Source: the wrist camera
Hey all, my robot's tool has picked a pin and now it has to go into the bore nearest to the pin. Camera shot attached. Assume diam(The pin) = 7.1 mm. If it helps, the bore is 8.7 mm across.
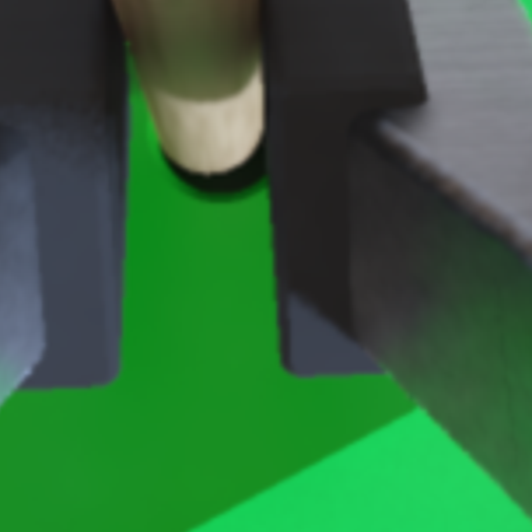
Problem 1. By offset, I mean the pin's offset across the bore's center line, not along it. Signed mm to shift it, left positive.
-0.7 mm

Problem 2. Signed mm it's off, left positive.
0.7 mm

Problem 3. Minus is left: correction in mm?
0.7 mm
